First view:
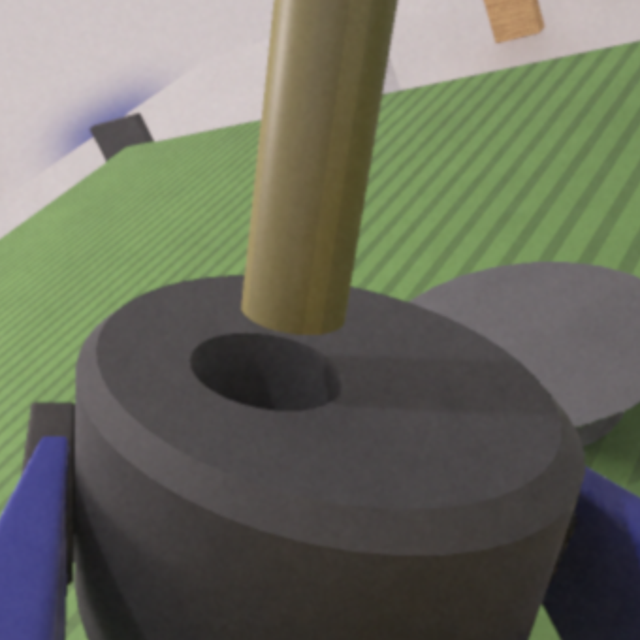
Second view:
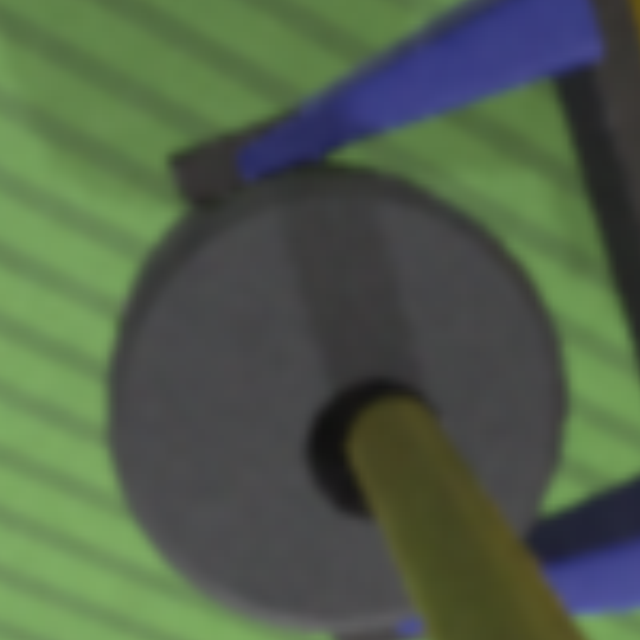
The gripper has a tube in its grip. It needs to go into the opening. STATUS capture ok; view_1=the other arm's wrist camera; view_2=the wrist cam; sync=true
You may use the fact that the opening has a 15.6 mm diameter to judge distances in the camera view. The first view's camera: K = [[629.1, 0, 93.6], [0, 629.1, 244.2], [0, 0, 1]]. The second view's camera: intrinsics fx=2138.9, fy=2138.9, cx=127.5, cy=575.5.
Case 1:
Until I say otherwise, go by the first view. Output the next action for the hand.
It's lined up and straight, so push it straight in.
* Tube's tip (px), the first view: [292, 311]
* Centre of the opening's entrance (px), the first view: [264, 367]
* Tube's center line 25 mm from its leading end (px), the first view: [328, 43]
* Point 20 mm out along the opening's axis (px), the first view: [287, 181]
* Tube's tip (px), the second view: [396, 444]
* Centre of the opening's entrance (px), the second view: [377, 450]
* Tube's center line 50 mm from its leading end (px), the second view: [458, 557]
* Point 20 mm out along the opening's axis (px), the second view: [395, 488]
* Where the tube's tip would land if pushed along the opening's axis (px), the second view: [390, 432]
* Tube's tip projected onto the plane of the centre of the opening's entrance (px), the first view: [283, 377]
